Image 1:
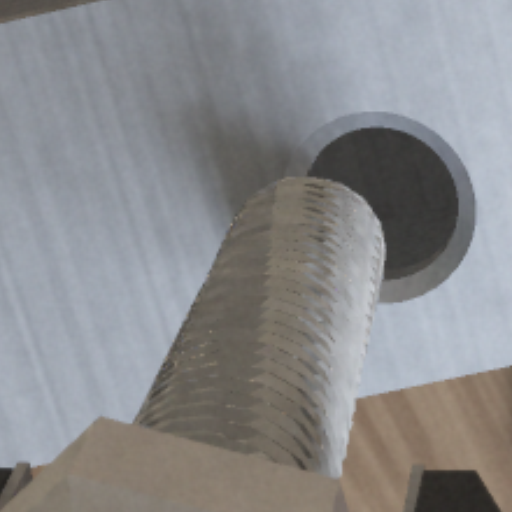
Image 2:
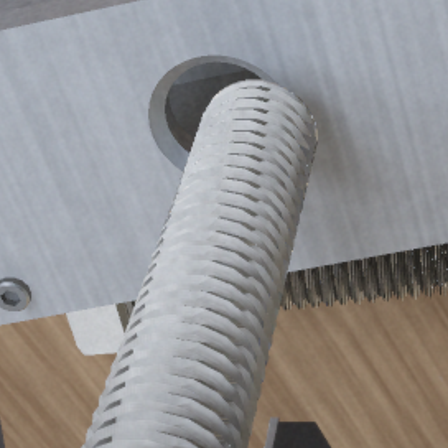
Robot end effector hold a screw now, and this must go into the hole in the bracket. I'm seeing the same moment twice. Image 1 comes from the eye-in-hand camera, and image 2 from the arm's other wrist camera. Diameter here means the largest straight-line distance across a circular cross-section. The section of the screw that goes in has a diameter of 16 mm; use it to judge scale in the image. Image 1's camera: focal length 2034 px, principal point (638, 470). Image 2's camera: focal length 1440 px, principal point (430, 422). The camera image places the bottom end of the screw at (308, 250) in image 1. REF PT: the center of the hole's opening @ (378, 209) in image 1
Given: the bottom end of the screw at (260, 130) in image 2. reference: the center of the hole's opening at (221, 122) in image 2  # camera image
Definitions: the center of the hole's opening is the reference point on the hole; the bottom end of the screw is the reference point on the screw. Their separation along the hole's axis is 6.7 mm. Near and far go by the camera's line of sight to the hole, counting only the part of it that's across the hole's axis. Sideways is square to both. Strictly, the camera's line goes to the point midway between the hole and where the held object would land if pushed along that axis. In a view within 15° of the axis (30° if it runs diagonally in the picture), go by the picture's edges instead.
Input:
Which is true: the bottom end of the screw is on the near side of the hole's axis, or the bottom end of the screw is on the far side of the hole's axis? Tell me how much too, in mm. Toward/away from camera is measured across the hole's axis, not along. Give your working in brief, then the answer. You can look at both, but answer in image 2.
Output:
Image 2: tip at (260, 130), hole at (221, 122)
Image 1: tip at (308, 250), hole at (378, 209)
Let g be the gap along the axis, d the offset away from image 2's camera, and s the offset to the right in image 2
s ≈ 5.4 mm
In image 2 it looks -0.3 mm out along the axis: 0.5 g + 0.86 d - 0.02 s = -0.3
In image 1 it looks 6.8 mm out along the axis: 0.27 g - 0.94 d + 0.21 s = 6.8
Solving: g = 6.7 mm, d = -4.1 mm
Final answer: near side, 4.1 mm

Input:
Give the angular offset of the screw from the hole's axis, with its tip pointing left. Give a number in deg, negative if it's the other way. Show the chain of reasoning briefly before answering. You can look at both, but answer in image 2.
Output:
Tip at (260, 130)
50 mm back along its center line: (194, 355)
If it were straight, that would be at (219, 360)
The difference has a component of 25.4 px left
At about 9.32 px/mm, that's 25.4 / 9.32 = 2.7 mm
Its rear end leans asin(2.7 / 50) = 3° that way, so its tip points right
Final answer: -3
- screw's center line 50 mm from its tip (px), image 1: (246, 423)
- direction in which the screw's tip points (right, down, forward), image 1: [-0.05, -0.37, 0.93]
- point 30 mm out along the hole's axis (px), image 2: (194, 242)
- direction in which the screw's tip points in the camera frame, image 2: [0.05, -0.64, 0.76]
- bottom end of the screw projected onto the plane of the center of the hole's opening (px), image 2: (265, 105)
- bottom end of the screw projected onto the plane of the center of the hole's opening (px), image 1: (318, 233)
